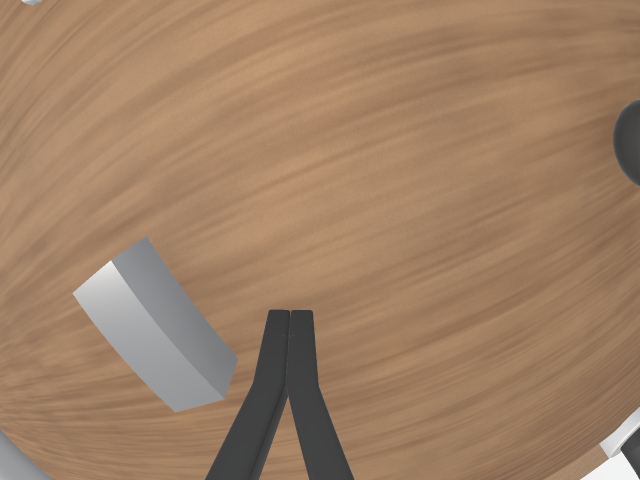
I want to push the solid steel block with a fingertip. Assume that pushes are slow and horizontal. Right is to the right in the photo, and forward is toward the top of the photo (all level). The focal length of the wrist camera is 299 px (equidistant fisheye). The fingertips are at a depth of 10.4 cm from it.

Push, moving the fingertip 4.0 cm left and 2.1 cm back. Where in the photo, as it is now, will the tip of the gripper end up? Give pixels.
(200, 358)

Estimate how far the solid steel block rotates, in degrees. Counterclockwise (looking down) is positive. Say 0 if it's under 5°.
-32
